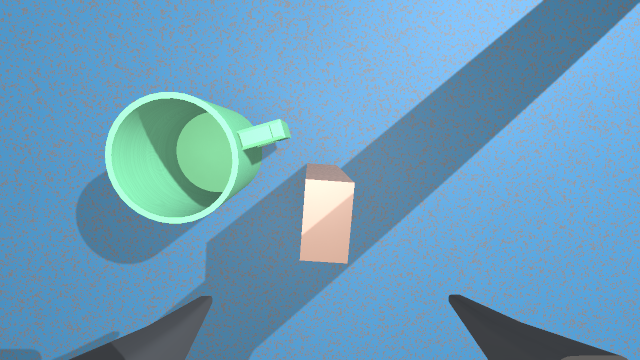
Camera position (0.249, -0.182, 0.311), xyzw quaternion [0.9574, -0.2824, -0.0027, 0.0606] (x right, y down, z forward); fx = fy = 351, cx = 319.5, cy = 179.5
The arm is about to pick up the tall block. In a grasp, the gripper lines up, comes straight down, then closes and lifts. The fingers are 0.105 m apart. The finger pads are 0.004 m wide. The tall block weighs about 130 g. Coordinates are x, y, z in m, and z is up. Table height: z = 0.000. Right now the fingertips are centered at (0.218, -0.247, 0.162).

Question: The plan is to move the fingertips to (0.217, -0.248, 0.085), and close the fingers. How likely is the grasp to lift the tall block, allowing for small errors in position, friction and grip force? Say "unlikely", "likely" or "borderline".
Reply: borderline

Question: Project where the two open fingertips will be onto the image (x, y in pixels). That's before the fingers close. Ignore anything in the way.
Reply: (244, 249) and (403, 248)

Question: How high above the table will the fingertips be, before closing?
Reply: 0.085 m

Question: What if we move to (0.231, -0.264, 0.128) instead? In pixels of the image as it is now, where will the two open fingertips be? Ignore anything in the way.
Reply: (267, 283) and (459, 282)

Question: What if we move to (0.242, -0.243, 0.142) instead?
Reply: (259, 250) and (469, 249)

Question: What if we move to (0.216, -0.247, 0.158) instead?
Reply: (211, 298) and (441, 296)

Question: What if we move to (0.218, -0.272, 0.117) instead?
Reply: (259, 299) and (440, 298)

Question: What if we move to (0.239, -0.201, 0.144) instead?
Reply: (202, 182) and (422, 183)

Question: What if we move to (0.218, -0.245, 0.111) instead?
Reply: (234, 256) and (412, 256)

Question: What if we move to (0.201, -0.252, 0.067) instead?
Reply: (232, 256) and (379, 256)

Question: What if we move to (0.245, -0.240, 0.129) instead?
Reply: (264, 233) and (461, 233)
